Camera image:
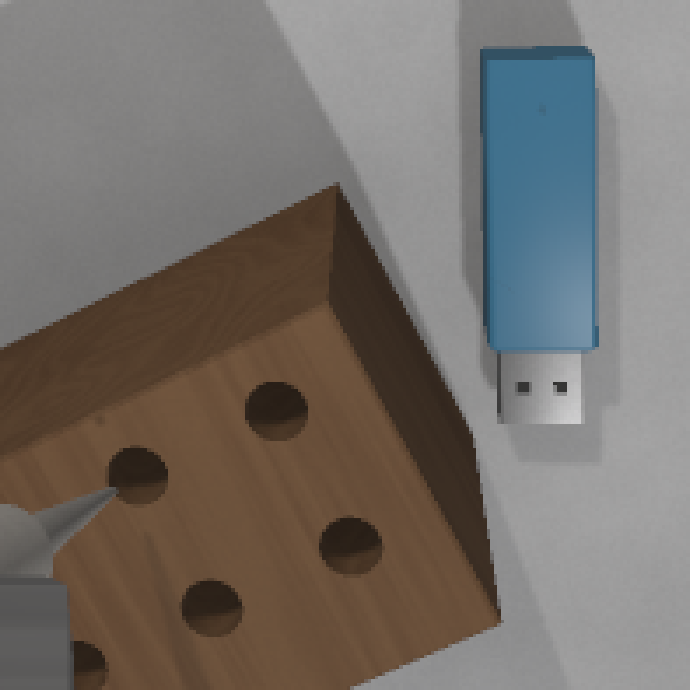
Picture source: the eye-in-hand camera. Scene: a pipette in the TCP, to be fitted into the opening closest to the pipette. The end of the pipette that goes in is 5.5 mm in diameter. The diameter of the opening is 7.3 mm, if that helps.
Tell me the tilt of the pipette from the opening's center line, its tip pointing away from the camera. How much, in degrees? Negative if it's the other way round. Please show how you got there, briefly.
Tip at x=112, y=491
30 mm back along its center line: x=22, y=546
If it were straight, that would be at x=56, y=644
The difference has a component of 70.4 px nearer to the camera
At about 9.9 px/mm, that's 70.4 / 9.9 = 7.1 mm
Its rear end leans asin(7.1 / 30) = 14° that way, so its tip points further from the camera
=> 14
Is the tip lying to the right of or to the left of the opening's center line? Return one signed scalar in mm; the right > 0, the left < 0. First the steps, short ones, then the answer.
Tip at x=112, y=491, opening at x=137, y=476
Gap along the axis ≈ 6.3 mm
Pushed straight in, it lands at x=122, y=465
Its miss has a component of 17.6 px to the left
Scale that way ≈ 8.65 px/mm
Offset = 17.6 / 8.65 = 2.0 mm
=> -2.0
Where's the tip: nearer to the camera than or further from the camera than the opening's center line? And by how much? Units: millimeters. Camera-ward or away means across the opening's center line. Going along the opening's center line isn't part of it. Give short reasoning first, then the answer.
Tip at x=112, y=491, opening at x=137, y=476
Gap along the axis ≈ 6.3 mm
Pushed straight in, it lands at x=122, y=465
Its miss has a component of 5.0 px nearer to the camera
Scale that way ≈ 8.01 px/mm
Offset = 5.0 / 8.01 = 0.6 mm
=> nearer, 0.6 mm
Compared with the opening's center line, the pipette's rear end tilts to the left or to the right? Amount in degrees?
left, 11°
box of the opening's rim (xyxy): [106, 446, 168, 505]
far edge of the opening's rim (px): x=127, y=503
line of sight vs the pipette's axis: 19°
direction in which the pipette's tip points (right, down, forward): [0.21, 0.13, 0.97]
